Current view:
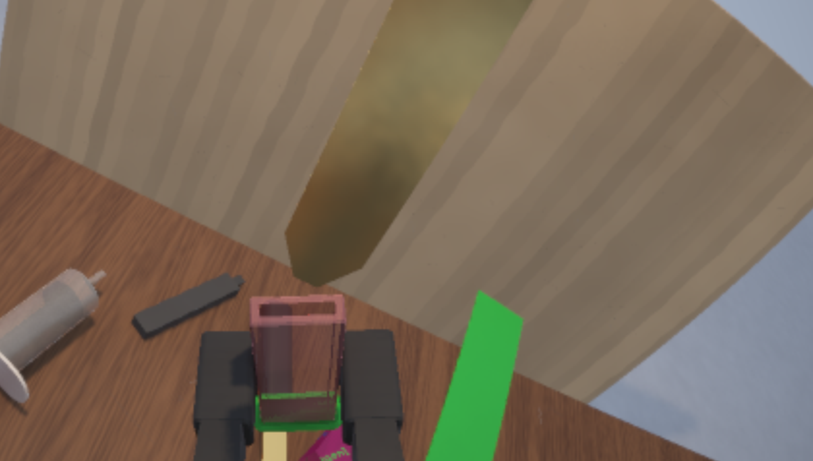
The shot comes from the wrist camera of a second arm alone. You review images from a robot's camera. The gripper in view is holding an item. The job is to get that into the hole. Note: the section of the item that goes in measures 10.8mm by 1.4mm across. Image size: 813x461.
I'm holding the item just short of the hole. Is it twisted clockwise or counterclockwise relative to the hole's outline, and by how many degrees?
Clockwise, 20.3 degrees.

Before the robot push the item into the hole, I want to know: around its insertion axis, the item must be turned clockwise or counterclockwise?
Counterclockwise

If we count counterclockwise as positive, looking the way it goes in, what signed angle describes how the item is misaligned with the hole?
-20.3°

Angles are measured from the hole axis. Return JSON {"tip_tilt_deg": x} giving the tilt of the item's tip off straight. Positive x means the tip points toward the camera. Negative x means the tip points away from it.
{"tip_tilt_deg": -1.8}

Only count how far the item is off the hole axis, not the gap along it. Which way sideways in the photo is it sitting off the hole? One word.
right

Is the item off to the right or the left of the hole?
It's off to the right.

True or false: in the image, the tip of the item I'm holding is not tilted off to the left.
False

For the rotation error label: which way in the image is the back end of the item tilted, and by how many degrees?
Right, 17.0°

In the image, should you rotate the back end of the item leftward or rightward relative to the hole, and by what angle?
Leftward, 17.0°

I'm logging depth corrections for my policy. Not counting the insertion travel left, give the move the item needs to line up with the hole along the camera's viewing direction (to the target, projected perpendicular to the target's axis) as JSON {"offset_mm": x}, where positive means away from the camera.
{"offset_mm": 3.1}
